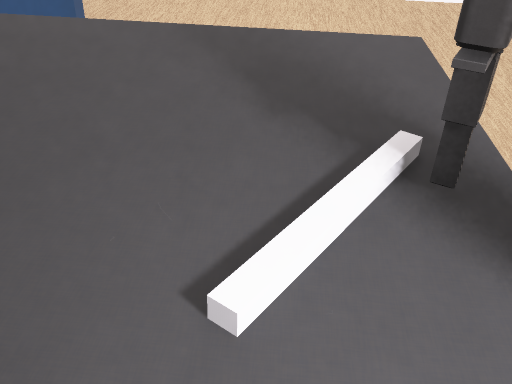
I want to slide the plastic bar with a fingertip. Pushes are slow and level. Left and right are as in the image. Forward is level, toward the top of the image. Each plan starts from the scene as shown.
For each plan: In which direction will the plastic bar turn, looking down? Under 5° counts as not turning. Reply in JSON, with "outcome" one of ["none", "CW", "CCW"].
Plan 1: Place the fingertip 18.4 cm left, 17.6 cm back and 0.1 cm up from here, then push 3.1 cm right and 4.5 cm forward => {"outcome": "none"}
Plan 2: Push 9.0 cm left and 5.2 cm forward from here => {"outcome": "CCW"}
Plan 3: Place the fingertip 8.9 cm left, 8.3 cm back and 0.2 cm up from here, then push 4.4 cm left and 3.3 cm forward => {"outcome": "CW"}
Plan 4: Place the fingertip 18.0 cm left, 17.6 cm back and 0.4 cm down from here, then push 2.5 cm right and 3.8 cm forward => {"outcome": "none"}
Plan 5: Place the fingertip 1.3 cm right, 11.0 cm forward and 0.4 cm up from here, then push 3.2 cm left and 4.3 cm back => {"outcome": "none"}
